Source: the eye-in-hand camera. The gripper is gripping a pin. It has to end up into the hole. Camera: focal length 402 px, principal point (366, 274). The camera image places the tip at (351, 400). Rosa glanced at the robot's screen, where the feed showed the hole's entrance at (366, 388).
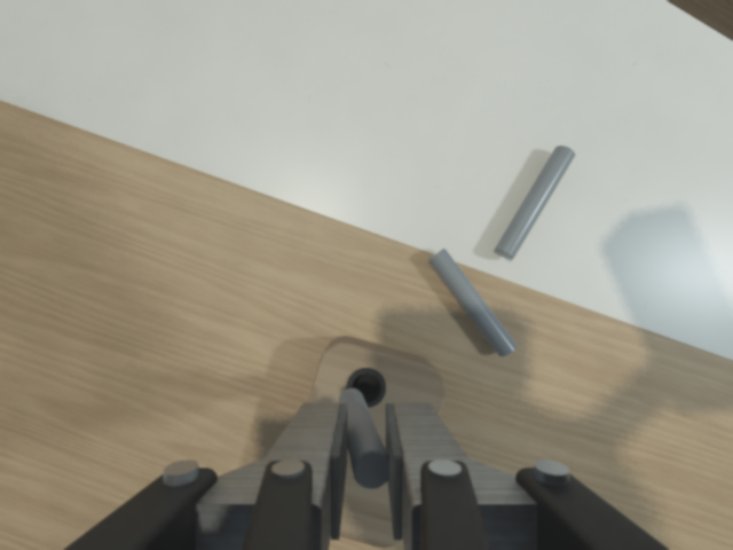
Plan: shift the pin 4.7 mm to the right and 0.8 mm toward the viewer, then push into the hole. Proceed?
No. Tilt the pin's back end 8° to the left, pivoting on its tip. Then make that move, and push it straight in.
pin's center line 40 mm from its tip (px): (369, 459)
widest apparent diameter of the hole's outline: 30 px
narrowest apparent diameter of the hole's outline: 29 px
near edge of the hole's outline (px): (367, 373)
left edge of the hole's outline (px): (351, 387)
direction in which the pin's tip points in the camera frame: [-0.13, 0.00, 0.99]
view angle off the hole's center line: 16°
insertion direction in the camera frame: [0.00, 0.00, 1.00]
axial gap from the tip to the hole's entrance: 11.6 mm
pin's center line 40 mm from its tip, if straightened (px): (343, 461)
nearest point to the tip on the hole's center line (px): (366, 399)
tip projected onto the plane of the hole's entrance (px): (352, 390)
